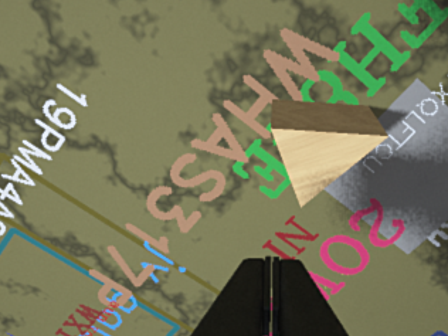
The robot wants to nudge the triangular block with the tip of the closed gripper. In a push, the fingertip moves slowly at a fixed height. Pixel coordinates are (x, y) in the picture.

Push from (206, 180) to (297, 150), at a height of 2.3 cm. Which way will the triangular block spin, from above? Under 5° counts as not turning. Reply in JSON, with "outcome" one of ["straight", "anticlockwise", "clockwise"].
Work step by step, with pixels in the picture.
In the picture, it goes mostly right.
The center of mass is at (315, 140). Projected to the push's height, it's at (316, 144).
The push's line passes through the center of mass.
Pushing right, through the center of mass, slides it with almost no turn.
Answer: {"outcome": "straight"}
